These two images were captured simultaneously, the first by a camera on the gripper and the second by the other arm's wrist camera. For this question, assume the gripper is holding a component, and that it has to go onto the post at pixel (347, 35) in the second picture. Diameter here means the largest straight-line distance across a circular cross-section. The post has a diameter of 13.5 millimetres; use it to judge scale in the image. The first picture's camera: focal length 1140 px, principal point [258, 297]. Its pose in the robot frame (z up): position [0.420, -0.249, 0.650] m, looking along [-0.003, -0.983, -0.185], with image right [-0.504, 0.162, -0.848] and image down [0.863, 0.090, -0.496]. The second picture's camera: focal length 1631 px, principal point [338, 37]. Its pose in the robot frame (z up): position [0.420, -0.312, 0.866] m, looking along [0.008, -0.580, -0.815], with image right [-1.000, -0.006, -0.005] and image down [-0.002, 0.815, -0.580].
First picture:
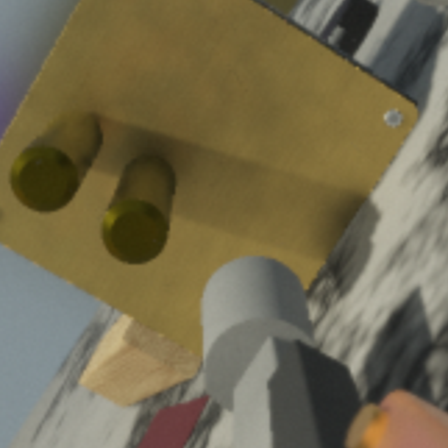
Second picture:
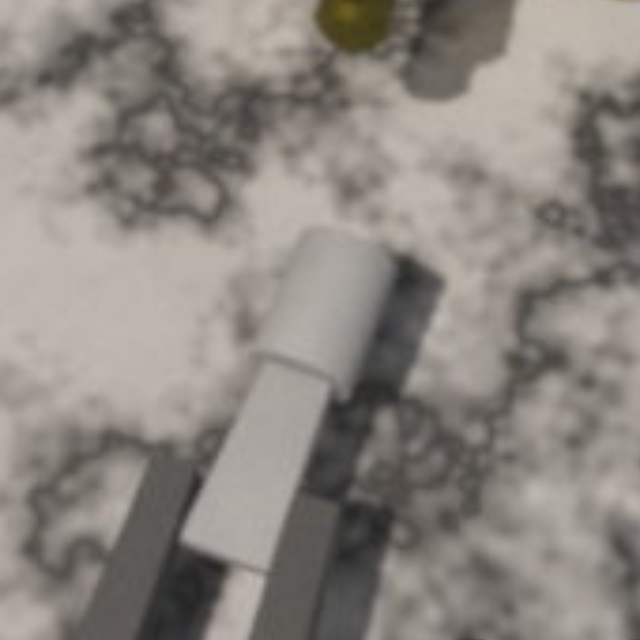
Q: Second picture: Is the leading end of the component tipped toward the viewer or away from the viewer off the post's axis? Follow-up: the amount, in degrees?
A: 7° toward

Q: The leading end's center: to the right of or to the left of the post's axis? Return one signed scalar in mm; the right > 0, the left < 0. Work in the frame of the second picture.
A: 10.7

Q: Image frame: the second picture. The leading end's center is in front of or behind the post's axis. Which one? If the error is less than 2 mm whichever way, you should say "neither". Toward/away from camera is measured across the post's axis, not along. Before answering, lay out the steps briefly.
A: The second picture: leading end at [349, 251], post at [347, 35]
The first picture: leading end at [253, 302], post at [134, 234]
Let g be the gap along the axis, d the offset away from the second picture's camera, and s the offset to the right in the second picture
s ≈ 10.7 mm
In the second picture it looks 35.9 mm out along the axis: 0.83 g + 0.56 d - 0.01 s = 35.9
In the first picture it looks 23.4 mm across the axis (right is positive): 0.92 d + 0.4 s = 23.4
Solving: g = 29.4 mm, d = 20.8 mm
Final answer: behind

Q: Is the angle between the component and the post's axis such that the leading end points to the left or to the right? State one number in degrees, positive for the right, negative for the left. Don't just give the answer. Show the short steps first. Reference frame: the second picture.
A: Leading end at [349, 251]
50 mm back along its center line: [238, 525]
If it were straight, that would be at [273, 527]
The difference has a component of 34.2 px to the left
At about 6.32 px/mm, that's 34.2 / 6.32 = 5.4 mm
Its rear end leans asin(5.4 / 50) = 6° that way, so its leading end points to the right
Final answer: 6
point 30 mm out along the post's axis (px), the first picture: [122, 275]
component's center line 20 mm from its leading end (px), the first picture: [260, 357]
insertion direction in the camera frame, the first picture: [-0.04, -0.29, 0.96]
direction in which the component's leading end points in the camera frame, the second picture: [0.36, -0.81, 0.46]
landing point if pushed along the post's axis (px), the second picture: [387, 113]
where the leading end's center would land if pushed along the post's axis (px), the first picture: [248, 259]

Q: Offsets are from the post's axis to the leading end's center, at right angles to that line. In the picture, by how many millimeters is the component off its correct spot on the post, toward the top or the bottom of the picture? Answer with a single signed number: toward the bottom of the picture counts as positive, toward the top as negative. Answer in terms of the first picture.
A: +5.4 mm

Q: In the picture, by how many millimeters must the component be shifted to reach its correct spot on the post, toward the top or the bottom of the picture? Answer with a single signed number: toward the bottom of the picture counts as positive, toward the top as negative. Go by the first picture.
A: -5.4 mm
